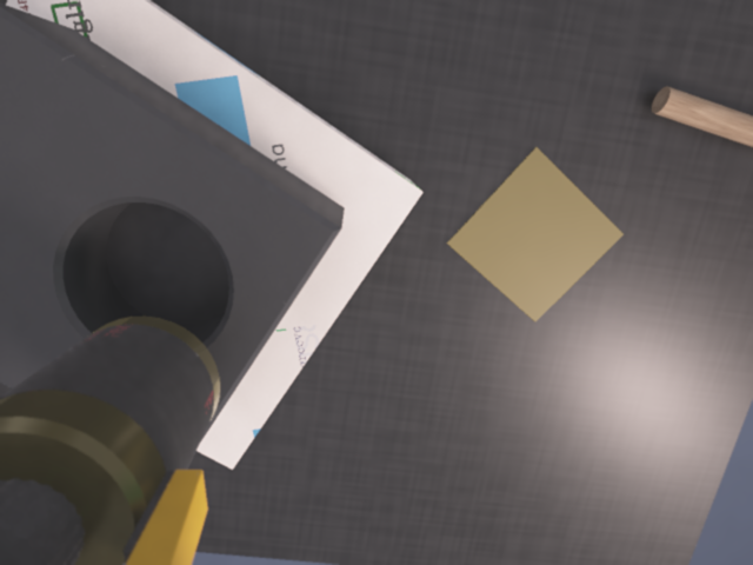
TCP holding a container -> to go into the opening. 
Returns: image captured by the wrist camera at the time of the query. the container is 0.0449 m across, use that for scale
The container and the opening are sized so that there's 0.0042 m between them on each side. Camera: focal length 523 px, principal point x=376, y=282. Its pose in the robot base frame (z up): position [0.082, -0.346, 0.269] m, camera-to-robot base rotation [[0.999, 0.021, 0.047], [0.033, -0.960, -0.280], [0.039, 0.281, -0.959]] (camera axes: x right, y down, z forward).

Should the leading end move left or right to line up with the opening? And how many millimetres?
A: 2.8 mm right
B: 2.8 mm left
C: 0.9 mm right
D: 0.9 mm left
B
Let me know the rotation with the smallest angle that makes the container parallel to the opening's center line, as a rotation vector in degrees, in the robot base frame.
[4, -2, 0]
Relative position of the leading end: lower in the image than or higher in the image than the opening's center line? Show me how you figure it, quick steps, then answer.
Leading end at x=148, y=382, opening at x=144, y=285
Gap along the axis ≈ 13.0 mm
Pushed straight in, it lands at x=163, y=365
Its miss has a component of 80.4 px down in the image
Scale that way ≈ 2.85 px/mm
Offset = 80.4 / 2.85 = 28.2 mm
Answer: Lower
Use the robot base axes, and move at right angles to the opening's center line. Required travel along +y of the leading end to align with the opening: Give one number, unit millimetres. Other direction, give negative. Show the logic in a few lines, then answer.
Move right ≈ -2.8 mm, along [1.00, 0.03, 0.00]
Move down in the image ≈ -28.3 mm, along [0.03, -1.00, 0.00]
y: -2.8 × 0.03 + -28.3 × -1.0 = 28.2 mm
Answer: 28.2
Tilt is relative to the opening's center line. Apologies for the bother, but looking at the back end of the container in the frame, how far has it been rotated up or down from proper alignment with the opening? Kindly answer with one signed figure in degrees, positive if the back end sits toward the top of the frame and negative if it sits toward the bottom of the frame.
+4°
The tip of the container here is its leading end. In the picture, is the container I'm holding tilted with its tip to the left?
Yes
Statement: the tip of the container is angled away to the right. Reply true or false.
false
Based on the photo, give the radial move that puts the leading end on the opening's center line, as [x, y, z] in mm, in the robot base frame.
[-3.7, 28.1, 0.0]
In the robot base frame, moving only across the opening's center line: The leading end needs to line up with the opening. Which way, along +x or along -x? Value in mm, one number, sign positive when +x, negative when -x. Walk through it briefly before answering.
Move right ≈ -2.8 mm, along [1.00, 0.03, 0.00]
Move down in the image ≈ -28.3 mm, along [0.03, -1.00, 0.00]
x: -2.8 × 1.0 + -28.3 × 0.03 = -3.6 mm
Answer: -3.6
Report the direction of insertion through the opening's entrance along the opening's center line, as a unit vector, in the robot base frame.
[0.00, 0.00, -1.00]
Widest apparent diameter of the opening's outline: 173 px
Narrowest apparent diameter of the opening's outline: 151 px
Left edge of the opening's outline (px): x=60, y=286
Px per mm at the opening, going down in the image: 3.0
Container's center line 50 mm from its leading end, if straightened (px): x=64, y=486
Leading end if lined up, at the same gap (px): x=127, y=297
